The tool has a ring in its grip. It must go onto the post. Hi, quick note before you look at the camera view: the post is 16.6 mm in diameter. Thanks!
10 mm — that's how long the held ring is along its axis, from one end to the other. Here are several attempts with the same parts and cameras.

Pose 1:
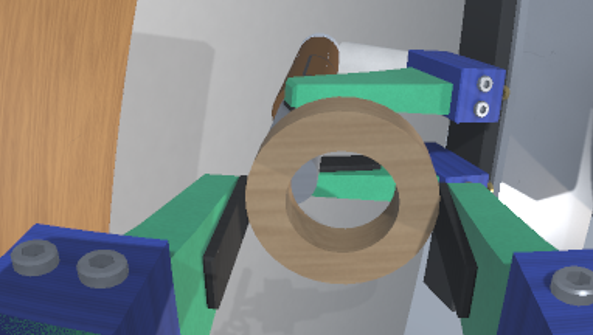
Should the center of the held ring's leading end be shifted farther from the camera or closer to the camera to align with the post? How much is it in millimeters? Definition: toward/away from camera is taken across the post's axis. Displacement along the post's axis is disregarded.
12 mm farther
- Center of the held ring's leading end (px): x=343, y=182

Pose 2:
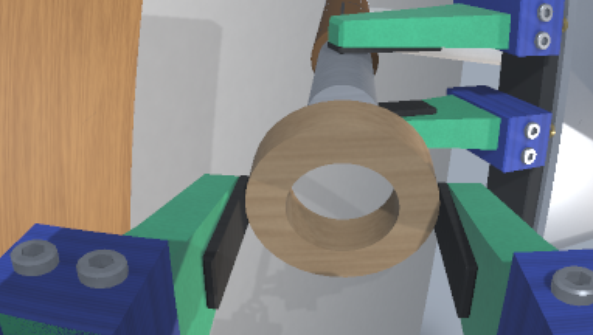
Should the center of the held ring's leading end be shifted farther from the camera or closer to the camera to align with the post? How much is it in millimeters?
7 mm closer
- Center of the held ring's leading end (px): x=342, y=179

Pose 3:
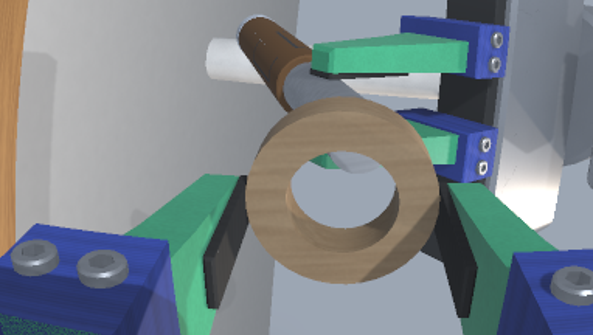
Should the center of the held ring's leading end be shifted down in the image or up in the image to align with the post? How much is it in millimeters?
2 mm up
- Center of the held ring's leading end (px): x=343, y=182
